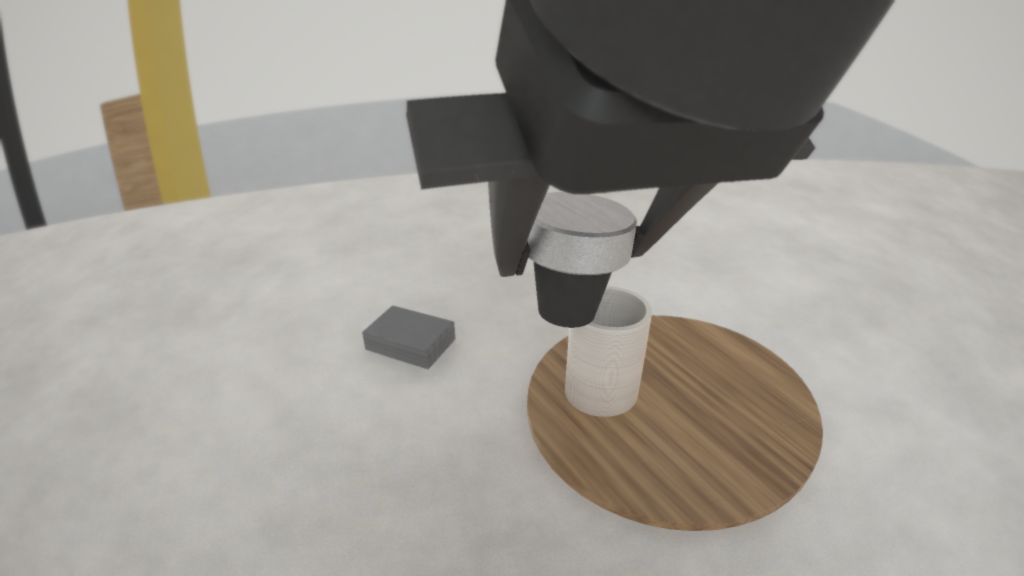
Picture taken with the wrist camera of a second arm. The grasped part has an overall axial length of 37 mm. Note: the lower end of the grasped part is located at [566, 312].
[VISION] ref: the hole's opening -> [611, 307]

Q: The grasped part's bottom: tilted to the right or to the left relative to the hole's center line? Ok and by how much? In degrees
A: 4° left
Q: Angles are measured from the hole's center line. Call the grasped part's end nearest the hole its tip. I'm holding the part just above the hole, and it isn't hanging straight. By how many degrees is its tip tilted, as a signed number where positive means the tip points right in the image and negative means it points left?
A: -4°
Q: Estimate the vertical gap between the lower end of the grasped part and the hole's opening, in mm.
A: 6
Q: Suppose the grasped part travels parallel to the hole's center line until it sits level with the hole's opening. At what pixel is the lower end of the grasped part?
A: [565, 326]
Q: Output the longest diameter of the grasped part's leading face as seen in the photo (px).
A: 57
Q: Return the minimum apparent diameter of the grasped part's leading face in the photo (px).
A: 29
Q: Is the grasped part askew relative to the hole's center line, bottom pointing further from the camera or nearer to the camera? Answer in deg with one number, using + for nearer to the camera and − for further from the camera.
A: 2
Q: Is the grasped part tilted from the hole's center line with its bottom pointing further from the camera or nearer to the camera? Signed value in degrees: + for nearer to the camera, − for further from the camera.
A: 2
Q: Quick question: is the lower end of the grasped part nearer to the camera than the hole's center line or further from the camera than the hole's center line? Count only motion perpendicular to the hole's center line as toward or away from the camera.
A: Nearer
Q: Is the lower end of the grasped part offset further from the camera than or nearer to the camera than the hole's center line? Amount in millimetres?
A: 15 mm nearer
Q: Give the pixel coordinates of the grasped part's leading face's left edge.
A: [538, 308]
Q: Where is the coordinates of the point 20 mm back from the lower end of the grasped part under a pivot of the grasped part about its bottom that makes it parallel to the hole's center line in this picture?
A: [569, 260]
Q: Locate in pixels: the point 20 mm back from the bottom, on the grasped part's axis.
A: [573, 260]
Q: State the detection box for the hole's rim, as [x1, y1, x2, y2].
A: [576, 289, 646, 327]
